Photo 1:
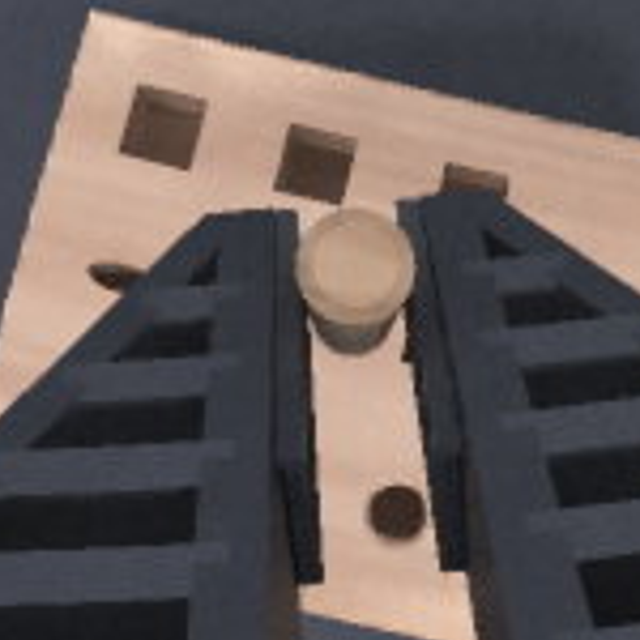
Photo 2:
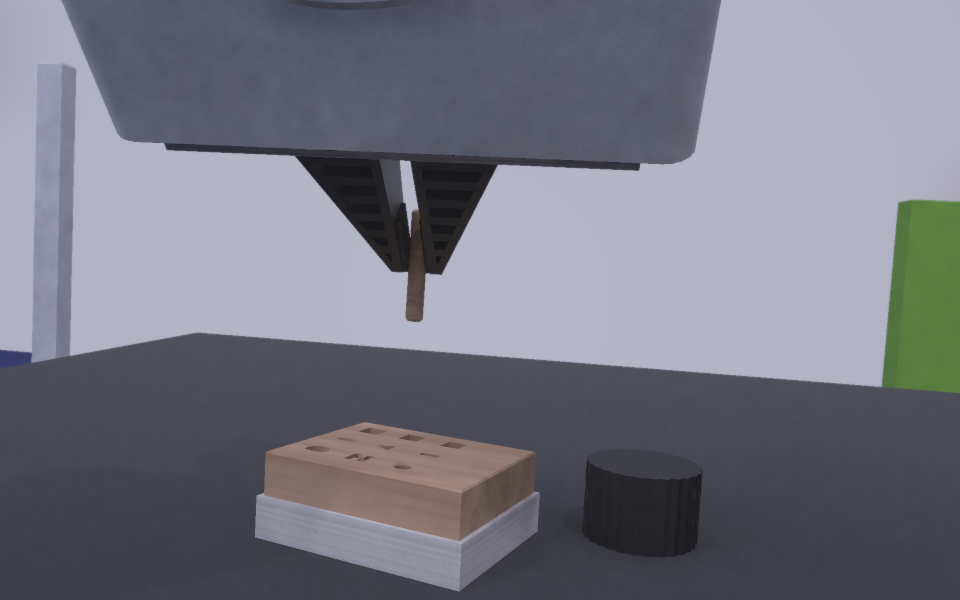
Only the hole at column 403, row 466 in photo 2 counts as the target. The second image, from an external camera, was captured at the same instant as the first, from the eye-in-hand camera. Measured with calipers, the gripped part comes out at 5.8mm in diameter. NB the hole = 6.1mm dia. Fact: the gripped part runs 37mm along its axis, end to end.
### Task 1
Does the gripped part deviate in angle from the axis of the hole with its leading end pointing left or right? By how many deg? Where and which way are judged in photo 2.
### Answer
Left, 0.6°
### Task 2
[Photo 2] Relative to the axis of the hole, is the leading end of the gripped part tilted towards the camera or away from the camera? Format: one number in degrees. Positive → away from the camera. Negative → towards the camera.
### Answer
0.8
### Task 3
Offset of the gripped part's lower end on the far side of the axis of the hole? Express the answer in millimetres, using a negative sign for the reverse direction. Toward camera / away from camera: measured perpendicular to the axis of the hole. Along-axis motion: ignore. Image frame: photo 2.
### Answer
17.2
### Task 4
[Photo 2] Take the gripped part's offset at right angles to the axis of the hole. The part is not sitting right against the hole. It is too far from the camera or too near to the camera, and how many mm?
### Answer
Too far from the camera, by 17.2 mm.
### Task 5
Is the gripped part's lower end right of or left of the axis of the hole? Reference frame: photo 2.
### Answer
Right
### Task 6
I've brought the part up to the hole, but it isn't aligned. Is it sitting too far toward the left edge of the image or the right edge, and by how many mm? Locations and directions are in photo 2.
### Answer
The right edge, 1.0 mm
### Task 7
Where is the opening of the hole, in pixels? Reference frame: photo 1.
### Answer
(398, 513)
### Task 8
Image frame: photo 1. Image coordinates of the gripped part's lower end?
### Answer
(352, 317)
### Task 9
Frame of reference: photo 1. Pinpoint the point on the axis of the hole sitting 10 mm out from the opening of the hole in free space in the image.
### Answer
(400, 519)
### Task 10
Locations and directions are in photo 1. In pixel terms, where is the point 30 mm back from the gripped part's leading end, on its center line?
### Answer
(354, 277)
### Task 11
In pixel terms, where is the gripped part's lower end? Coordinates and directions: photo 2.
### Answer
(413, 321)
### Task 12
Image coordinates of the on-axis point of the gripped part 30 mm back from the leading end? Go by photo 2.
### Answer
(419, 230)
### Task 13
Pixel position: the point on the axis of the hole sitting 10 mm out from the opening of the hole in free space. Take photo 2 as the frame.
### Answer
(405, 434)
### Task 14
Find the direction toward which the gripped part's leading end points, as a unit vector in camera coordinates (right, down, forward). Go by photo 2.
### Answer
[-0.07, 0.99, 0.08]
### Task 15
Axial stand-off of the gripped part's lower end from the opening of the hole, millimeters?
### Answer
44.1 mm
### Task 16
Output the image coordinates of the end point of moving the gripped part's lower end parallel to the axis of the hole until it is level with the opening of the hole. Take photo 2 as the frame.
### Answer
(407, 452)
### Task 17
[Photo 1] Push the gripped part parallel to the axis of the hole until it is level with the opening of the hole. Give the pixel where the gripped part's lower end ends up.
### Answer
(357, 351)
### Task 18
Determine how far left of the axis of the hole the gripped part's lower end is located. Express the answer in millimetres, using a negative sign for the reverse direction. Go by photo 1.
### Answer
4.2
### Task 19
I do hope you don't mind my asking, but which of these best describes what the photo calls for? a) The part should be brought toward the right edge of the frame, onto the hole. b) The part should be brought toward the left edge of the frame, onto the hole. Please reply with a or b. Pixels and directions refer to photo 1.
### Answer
a
